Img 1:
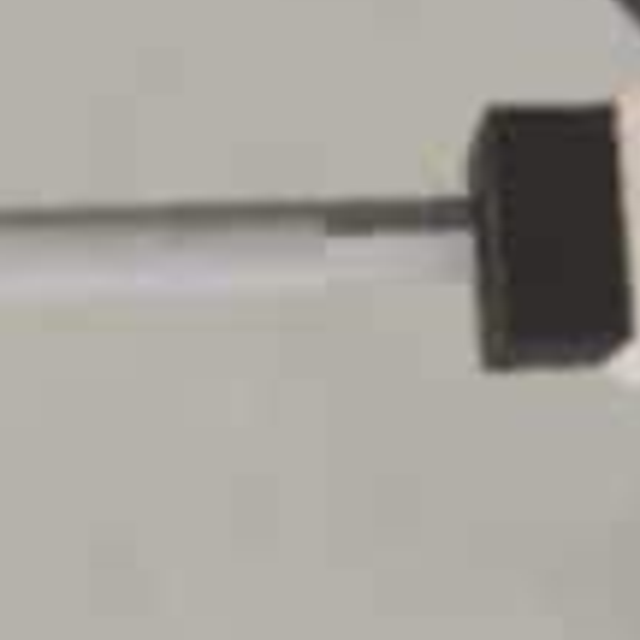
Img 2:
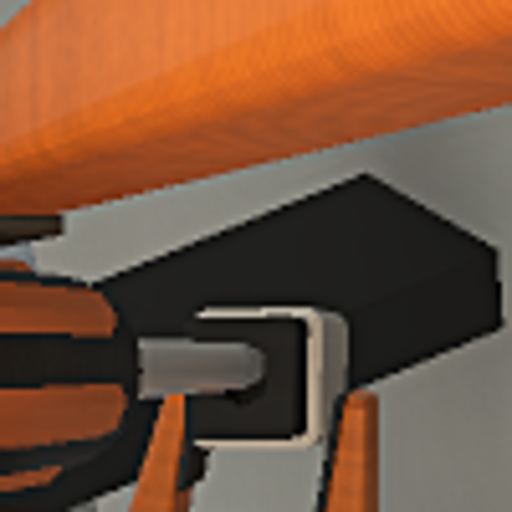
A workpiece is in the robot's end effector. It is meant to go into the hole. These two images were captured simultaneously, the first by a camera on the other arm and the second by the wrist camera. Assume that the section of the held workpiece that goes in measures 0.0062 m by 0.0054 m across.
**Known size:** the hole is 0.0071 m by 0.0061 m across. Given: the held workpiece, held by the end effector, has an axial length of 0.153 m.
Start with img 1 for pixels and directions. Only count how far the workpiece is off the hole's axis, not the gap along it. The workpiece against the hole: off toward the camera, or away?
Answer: away
